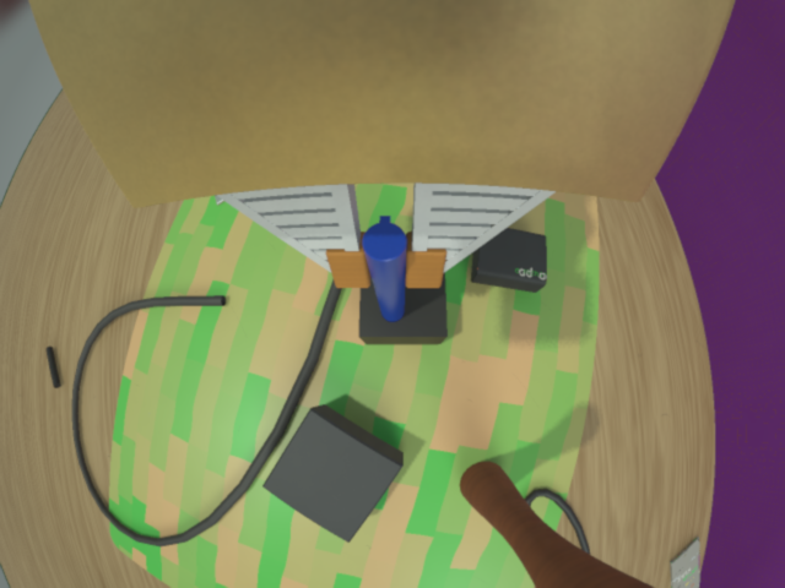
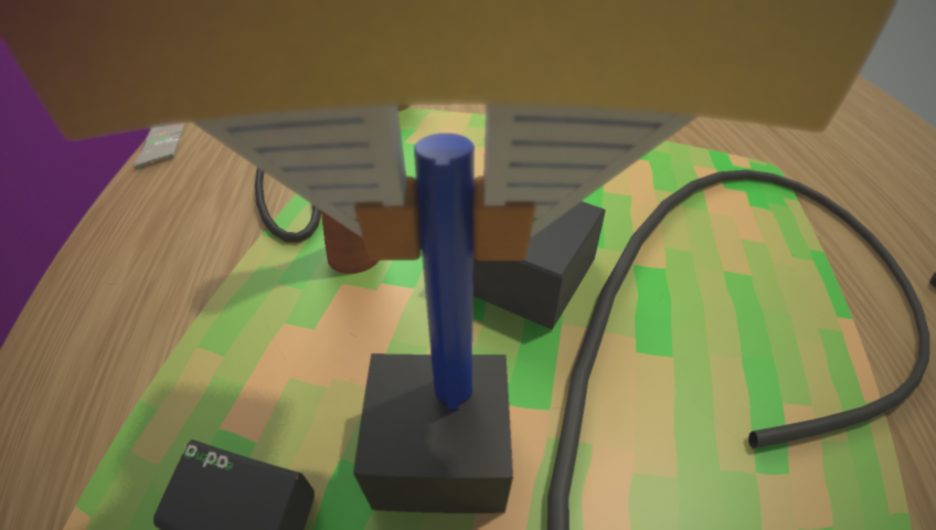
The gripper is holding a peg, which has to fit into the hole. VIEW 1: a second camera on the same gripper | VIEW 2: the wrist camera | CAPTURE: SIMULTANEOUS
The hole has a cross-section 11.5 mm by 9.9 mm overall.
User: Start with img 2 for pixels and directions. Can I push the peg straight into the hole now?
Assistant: Yes. It's lined up and straight, so slide it straight in.
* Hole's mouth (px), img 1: (392, 310)
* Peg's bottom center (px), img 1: (392, 310)
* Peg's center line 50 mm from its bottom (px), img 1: (387, 269)
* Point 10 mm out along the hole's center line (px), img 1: (391, 305)
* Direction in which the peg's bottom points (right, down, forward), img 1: [0.00, 0.28, 0.96]
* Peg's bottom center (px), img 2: (453, 388)
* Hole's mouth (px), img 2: (453, 389)
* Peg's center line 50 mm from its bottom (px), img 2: (447, 235)
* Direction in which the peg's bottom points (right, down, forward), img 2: [0.00, 0.74, 0.67]
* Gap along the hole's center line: 0 mm
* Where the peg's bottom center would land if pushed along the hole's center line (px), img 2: (453, 389)
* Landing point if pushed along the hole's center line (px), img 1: (392, 310)
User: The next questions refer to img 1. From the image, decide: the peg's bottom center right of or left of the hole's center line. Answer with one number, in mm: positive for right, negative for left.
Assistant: 0
